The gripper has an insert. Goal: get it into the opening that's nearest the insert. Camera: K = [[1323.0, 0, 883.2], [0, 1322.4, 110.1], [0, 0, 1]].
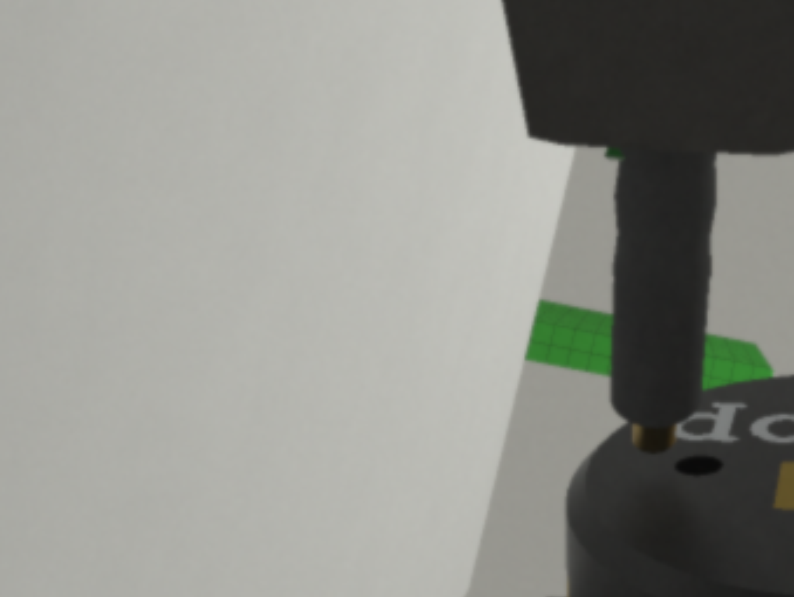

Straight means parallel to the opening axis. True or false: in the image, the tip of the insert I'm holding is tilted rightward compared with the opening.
False

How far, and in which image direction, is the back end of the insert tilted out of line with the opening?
3° to the right

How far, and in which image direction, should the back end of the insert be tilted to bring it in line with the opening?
3° to the left

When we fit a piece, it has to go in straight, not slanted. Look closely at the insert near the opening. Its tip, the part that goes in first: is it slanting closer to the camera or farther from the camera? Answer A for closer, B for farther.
B

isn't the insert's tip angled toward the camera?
no

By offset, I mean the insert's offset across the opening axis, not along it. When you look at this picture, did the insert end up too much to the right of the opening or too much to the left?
left
